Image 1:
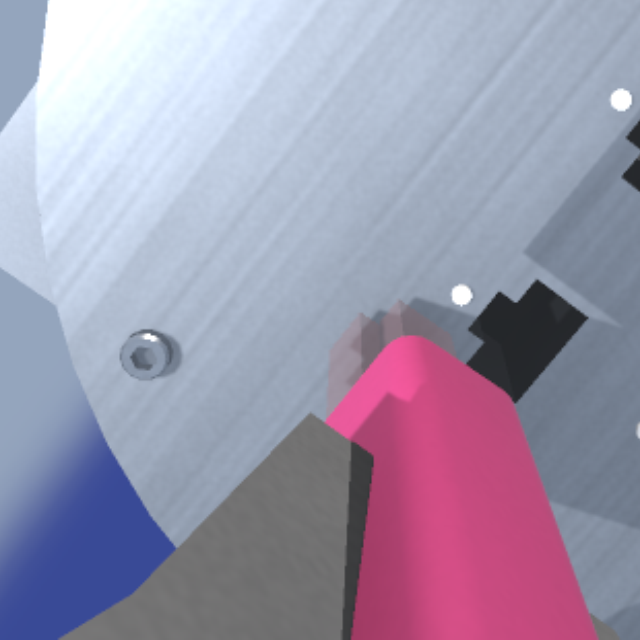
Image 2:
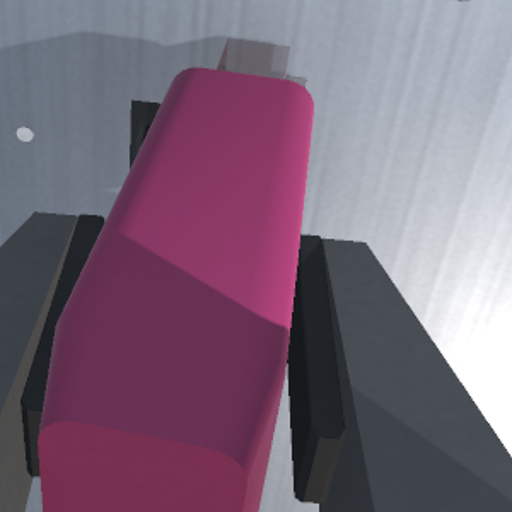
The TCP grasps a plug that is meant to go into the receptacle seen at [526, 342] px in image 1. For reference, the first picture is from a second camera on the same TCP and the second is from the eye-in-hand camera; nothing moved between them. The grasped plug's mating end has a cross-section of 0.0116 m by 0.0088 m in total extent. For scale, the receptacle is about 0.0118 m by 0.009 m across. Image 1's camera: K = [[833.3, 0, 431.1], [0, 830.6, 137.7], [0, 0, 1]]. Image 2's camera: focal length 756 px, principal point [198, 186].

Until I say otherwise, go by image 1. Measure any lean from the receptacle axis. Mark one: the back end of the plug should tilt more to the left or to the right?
left
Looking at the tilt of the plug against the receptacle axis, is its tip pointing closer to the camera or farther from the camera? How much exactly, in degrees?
closer, 4°
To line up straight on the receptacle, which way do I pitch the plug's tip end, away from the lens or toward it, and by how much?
Away from the lens, 4°
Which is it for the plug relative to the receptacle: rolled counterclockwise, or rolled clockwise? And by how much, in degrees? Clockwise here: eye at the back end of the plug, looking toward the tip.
0°
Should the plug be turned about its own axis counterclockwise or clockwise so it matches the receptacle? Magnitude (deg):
0°
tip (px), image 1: [389, 359]
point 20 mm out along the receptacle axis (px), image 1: [560, 445]
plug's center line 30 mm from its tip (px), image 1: [409, 579]
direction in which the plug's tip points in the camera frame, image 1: [-0.09, -0.22, 0.97]
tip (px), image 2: [253, 90]
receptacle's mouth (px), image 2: [158, 147]
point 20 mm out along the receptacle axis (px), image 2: [131, 252]
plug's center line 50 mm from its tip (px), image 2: [148, 484]
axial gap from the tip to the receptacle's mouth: 0.1 cm
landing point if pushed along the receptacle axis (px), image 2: [253, 84]
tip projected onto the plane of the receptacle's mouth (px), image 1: [389, 353]
